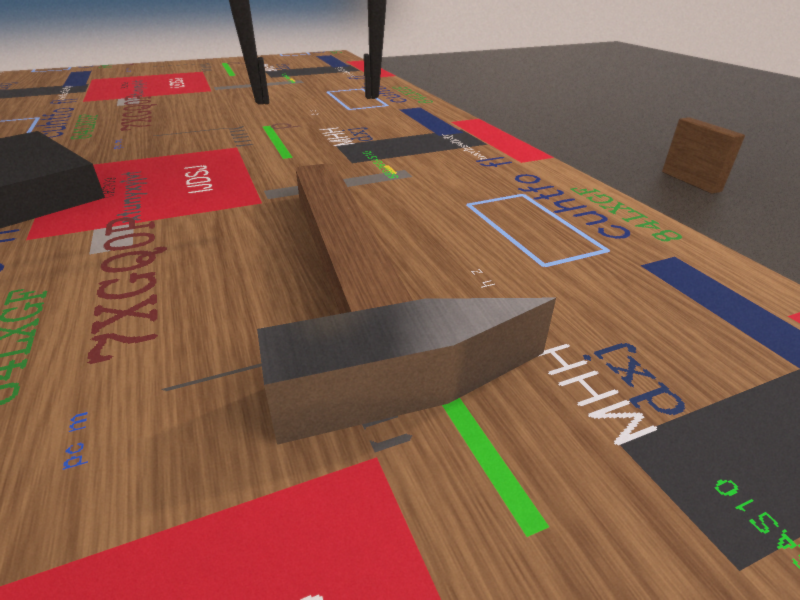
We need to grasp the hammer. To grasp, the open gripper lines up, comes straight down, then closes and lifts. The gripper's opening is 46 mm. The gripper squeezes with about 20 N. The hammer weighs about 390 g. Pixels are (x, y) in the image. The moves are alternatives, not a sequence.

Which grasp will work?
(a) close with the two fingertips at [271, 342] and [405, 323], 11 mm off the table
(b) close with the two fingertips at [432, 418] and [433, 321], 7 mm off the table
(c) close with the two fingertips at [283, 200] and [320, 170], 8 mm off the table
(b)

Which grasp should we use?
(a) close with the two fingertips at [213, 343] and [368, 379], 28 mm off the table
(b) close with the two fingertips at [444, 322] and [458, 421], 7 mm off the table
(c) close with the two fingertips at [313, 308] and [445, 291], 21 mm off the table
(b)

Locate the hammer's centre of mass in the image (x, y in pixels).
[384, 344]

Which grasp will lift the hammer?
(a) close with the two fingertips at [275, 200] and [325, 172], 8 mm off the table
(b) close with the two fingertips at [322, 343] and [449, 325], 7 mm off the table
(b)

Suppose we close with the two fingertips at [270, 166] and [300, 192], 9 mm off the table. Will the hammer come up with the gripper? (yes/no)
no

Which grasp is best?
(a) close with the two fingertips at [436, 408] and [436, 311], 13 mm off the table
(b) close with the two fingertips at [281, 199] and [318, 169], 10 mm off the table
(a)
